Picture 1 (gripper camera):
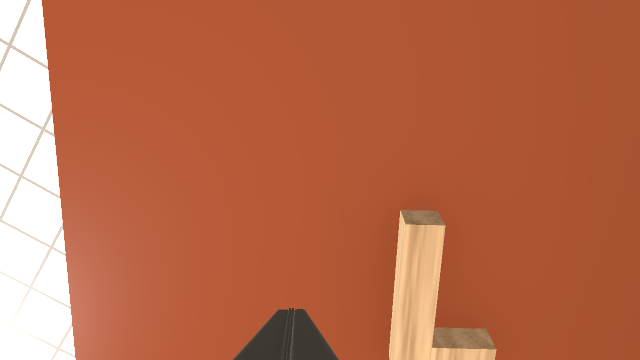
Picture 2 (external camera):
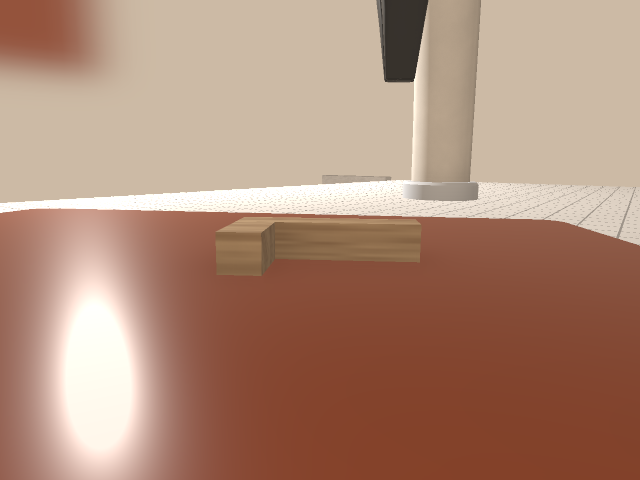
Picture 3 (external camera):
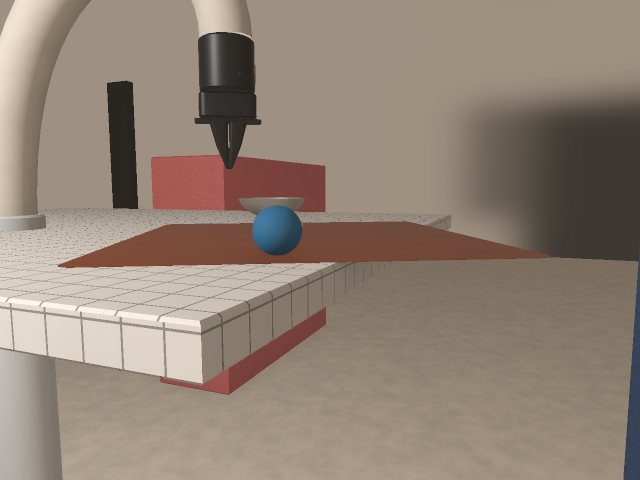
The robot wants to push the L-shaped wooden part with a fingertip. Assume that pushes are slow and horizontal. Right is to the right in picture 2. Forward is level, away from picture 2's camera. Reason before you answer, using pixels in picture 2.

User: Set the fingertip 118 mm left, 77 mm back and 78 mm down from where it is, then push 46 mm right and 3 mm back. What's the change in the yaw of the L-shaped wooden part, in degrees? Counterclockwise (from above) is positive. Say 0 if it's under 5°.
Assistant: Center of mass: (307, 240)
Path: (119, 255) to (237, 258)
Looking along the push, its line passes 26 mm right of the center of mass.
Pushing on the right turns it counterclockwise.
Answer: 11
